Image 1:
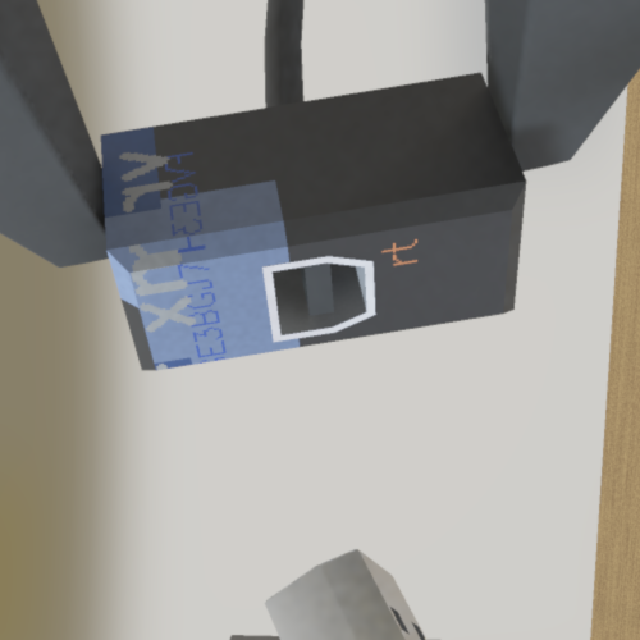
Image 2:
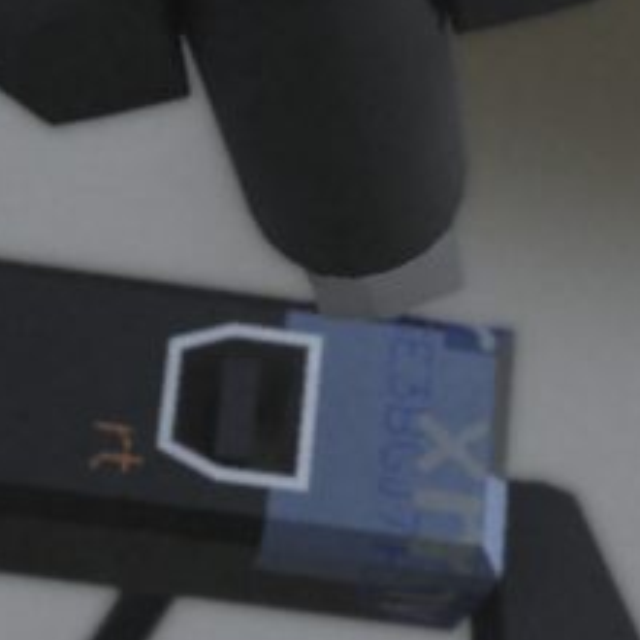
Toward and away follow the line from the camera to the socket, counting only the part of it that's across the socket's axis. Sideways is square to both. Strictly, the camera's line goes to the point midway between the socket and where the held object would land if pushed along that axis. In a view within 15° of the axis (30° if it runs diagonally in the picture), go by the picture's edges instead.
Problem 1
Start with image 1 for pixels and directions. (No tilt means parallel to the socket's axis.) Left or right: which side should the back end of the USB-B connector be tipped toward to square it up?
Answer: Left
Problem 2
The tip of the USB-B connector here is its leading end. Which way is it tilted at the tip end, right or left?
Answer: left
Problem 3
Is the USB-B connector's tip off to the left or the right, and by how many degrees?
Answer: The left, 14°
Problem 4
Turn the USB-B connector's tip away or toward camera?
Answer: toward
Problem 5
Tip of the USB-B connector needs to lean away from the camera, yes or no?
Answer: No
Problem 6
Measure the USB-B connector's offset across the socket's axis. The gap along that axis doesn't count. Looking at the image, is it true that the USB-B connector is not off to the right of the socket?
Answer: Yes
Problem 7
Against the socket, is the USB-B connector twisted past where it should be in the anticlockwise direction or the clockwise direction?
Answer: anticlockwise
